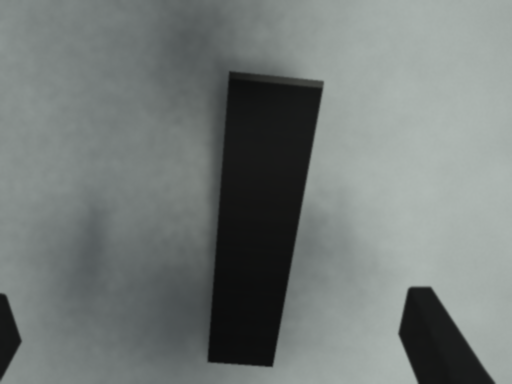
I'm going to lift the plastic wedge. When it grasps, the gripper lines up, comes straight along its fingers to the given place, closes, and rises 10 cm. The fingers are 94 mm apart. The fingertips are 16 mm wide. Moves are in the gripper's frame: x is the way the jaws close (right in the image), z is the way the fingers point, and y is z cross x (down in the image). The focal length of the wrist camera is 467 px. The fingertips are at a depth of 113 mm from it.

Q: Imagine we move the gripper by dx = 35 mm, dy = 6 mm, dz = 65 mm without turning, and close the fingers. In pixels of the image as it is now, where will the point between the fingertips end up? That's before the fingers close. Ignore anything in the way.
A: [315, 199]

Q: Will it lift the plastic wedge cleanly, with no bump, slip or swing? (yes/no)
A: yes
